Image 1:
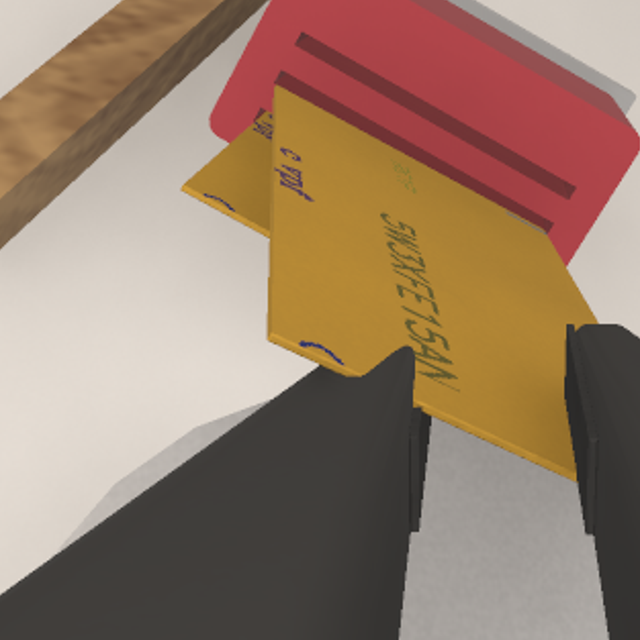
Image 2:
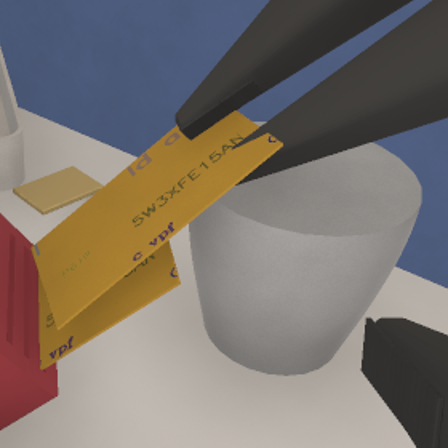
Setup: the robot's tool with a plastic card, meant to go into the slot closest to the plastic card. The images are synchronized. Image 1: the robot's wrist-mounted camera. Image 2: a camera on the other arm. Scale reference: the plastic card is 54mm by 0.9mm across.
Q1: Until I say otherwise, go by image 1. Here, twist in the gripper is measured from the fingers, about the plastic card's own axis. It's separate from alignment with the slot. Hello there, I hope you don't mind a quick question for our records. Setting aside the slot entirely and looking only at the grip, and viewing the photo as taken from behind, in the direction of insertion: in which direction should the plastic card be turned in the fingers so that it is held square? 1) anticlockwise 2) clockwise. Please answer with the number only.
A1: 1
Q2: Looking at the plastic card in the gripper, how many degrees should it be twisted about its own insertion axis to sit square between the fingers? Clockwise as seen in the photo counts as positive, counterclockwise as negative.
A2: -32°
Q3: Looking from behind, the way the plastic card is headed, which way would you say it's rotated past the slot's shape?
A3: Clockwise.
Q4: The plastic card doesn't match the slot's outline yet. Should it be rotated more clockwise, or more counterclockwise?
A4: It should be rotated more counterclockwise.
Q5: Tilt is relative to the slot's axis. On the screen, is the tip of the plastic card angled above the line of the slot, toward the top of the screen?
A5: Yes
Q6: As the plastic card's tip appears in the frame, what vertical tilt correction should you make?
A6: Tip tilted down
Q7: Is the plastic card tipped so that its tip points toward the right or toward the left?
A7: Its tip points toward the left.
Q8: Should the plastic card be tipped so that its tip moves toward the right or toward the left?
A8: Its tip should move toward the right.
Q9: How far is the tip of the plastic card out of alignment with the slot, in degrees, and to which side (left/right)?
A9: 10 degrees, left
